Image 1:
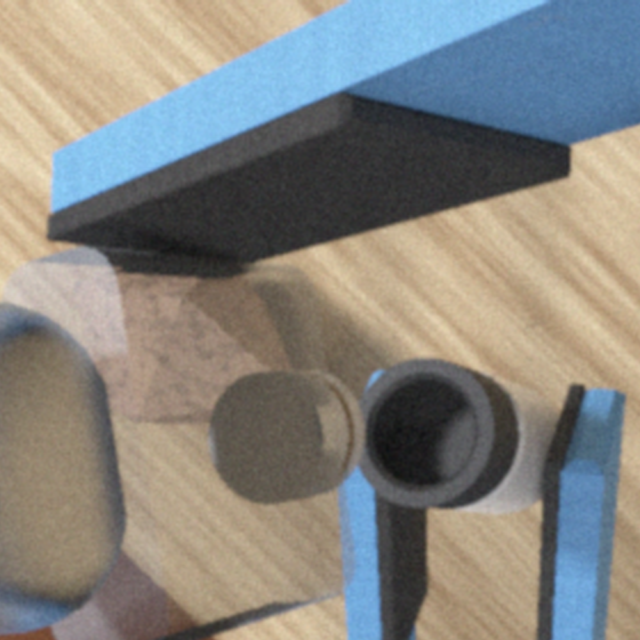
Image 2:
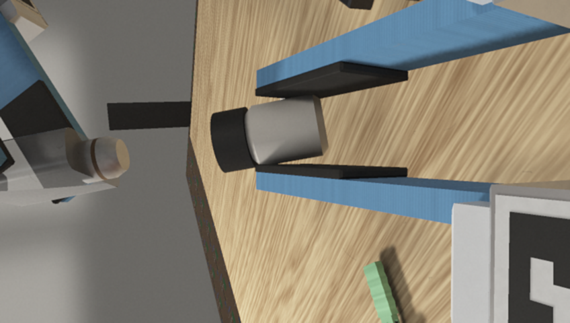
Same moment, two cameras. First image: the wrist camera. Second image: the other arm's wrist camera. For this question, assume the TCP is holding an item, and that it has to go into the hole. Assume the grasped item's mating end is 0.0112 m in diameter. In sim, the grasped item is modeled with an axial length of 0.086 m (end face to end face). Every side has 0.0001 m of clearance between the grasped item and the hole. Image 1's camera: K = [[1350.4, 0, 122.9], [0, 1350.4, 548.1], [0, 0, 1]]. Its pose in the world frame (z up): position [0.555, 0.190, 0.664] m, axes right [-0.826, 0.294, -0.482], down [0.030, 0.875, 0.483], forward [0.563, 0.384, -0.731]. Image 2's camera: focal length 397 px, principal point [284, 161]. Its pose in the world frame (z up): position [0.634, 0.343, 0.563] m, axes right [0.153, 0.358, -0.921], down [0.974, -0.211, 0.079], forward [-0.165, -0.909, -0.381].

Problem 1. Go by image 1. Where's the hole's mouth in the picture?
[420, 432]

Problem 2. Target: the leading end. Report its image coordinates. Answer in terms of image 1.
[322, 431]

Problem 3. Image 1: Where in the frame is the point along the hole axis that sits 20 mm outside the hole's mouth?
[339, 415]

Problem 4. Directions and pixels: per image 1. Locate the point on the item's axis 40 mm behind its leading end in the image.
[34, 465]

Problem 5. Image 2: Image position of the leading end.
[123, 154]

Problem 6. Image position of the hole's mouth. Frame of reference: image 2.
[220, 142]

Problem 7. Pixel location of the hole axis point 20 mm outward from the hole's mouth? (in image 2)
[148, 156]

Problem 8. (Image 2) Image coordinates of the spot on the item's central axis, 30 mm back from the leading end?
[9, 177]

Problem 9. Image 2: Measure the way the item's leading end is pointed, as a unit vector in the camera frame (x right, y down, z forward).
[0.98, -0.20, 0.02]

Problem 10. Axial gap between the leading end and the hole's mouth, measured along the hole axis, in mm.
26.0 mm

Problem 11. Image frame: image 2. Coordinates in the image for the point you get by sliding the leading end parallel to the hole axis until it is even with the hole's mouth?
[217, 137]

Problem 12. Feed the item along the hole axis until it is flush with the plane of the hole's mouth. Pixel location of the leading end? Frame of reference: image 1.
[431, 450]

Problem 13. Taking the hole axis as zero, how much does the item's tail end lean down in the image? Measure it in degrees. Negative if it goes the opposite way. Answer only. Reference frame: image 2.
1

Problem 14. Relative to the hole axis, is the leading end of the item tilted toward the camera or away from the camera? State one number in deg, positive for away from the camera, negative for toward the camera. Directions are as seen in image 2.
8

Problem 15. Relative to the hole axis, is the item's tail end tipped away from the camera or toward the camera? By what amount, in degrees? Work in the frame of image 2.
Toward, 8°

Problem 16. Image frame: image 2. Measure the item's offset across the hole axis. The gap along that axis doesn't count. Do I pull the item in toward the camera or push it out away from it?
Push it out away from the camera, 1.7 mm.

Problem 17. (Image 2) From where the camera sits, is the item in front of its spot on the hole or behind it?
in front

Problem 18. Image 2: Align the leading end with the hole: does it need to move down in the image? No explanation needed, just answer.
Yes

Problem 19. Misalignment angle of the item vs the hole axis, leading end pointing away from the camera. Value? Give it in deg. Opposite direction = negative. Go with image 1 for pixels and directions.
-1

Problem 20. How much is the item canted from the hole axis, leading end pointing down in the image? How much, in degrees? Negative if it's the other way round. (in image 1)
-8

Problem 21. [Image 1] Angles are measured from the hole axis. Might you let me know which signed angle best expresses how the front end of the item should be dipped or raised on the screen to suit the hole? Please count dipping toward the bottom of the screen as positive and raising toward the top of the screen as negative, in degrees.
+8°
